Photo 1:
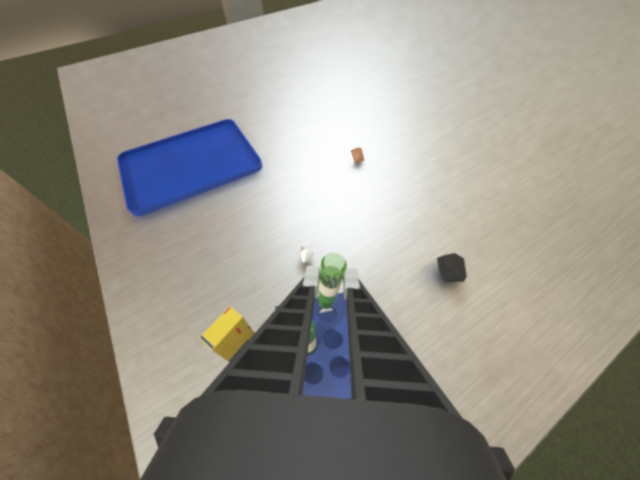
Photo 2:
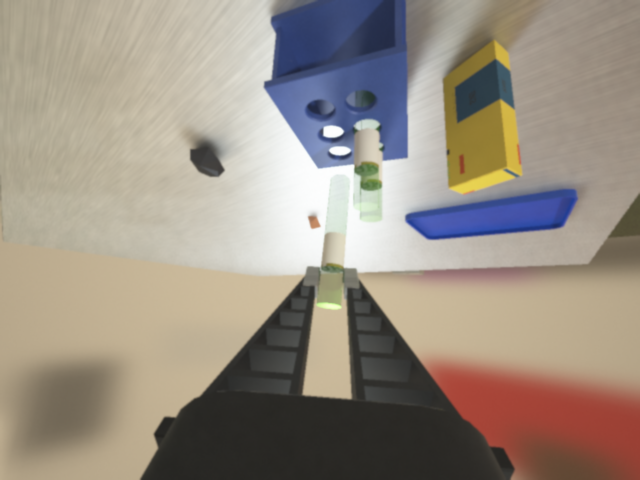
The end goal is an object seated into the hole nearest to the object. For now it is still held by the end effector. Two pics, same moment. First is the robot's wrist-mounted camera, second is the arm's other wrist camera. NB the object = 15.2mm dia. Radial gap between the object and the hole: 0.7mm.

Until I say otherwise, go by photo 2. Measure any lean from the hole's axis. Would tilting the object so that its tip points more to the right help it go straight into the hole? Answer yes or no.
no
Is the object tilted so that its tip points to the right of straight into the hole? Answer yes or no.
yes
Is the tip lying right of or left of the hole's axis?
right
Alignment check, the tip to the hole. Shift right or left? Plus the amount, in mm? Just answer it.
1.1 mm left
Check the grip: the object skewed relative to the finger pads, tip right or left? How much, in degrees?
3° right
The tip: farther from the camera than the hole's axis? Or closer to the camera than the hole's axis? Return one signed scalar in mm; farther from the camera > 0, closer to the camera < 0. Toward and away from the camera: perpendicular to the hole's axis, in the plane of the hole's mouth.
6.1
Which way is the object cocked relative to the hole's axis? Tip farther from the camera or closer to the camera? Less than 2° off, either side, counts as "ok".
farther
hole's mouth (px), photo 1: [327, 314]
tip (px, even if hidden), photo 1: [326, 300]
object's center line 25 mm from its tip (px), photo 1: [327, 294]
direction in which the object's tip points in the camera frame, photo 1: [0.00, 0.41, 0.91]
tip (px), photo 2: [340, 179]
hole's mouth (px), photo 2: [339, 153]
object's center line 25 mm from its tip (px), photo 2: [337, 208]
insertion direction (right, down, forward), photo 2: [0.05, -0.98, 0.20]
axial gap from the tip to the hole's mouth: 17.6 mm
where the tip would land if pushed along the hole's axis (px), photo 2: [341, 158]
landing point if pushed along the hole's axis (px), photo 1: [326, 308]
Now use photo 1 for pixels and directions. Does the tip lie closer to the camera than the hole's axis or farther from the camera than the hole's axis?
farther
